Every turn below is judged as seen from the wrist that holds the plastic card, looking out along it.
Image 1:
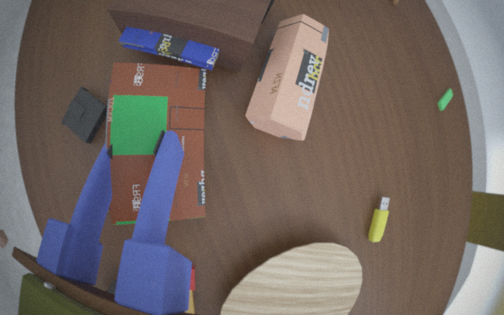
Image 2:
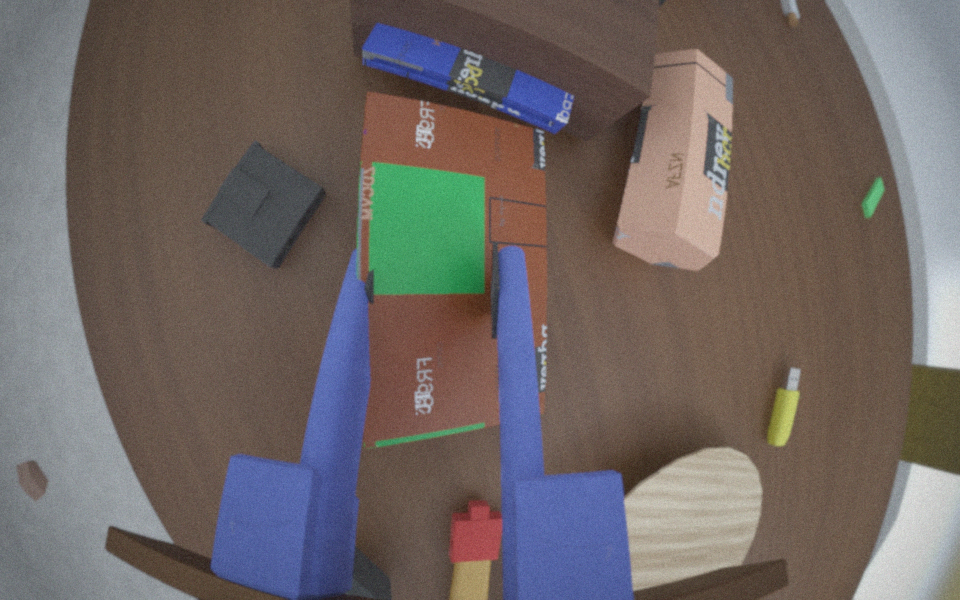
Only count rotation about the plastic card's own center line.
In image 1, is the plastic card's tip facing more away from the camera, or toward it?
away
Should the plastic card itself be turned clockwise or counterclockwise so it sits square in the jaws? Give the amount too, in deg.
counterclockwise, 30°
